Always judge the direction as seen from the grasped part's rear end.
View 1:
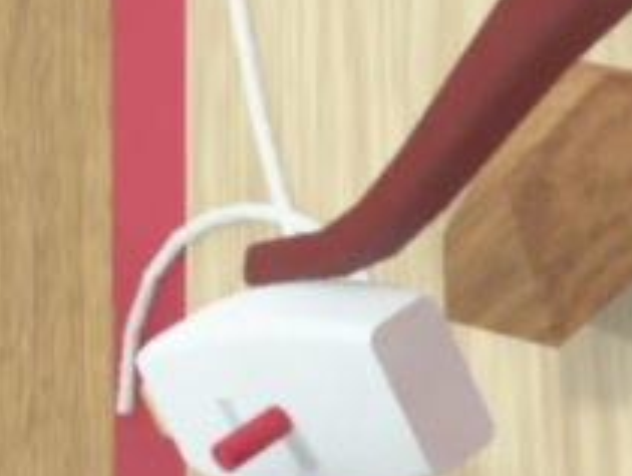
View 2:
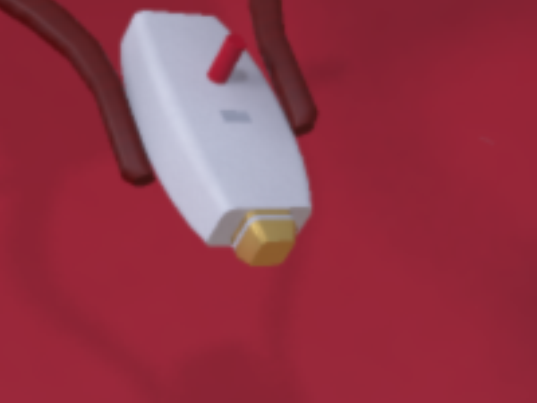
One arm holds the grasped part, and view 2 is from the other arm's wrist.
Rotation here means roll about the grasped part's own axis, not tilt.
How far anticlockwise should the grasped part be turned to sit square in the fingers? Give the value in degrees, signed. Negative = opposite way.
-31

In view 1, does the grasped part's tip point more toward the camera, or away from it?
Away

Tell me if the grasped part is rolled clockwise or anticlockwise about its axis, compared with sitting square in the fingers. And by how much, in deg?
Anticlockwise, 31°
